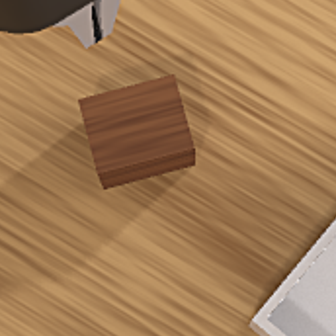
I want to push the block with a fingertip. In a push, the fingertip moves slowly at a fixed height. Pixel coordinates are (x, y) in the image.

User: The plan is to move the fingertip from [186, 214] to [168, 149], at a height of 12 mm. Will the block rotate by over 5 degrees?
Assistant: Yes

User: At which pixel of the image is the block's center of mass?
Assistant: [138, 133]

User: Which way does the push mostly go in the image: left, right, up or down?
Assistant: up
